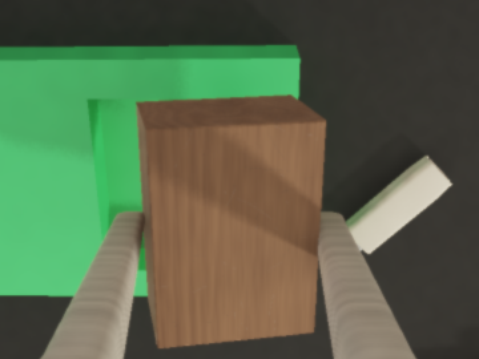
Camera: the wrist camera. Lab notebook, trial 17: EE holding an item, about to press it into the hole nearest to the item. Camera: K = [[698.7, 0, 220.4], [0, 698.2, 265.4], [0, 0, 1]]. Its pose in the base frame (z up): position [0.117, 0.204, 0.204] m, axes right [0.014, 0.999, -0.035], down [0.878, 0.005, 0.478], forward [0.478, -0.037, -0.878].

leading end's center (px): (215, 199)
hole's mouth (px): (164, 190)
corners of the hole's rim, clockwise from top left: (87, 99), (232, 98), (233, 270), (105, 270)
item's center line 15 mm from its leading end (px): (227, 220)
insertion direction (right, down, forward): [0.04, -0.48, 0.88]
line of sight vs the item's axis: 22.0 degrees
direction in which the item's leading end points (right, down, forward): [-0.18, -0.42, 0.89]
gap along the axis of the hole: 0.0236 m
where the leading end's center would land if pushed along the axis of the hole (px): (219, 166)
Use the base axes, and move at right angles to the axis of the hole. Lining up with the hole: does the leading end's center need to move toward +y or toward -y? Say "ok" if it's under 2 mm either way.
-y
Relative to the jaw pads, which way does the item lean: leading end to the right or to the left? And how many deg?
left, 11.1 degrees
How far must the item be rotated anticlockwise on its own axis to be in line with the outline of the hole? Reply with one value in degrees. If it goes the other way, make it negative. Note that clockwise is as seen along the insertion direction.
0.6
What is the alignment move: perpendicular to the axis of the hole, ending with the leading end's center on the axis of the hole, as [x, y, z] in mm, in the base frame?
[7.2, -15.9, 0.0]
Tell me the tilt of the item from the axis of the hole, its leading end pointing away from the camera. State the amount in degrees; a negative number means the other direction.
5.9
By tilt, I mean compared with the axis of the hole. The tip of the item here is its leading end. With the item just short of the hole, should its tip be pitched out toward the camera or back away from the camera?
Out toward the camera
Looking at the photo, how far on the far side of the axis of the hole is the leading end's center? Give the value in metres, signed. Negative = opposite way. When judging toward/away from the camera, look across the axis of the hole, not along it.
-0.0105
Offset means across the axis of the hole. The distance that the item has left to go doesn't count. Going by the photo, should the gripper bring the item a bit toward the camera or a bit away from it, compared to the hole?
A bit away from the camera, 10.5 mm.
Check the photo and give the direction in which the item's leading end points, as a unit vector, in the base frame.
[0.06, -0.22, -0.97]
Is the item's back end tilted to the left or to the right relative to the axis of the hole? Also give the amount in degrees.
right, 11.5 degrees
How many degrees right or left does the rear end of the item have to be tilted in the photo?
11.5° left.
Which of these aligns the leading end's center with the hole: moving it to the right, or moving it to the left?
left
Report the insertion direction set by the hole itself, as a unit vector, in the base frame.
[0.00, 0.00, -1.00]
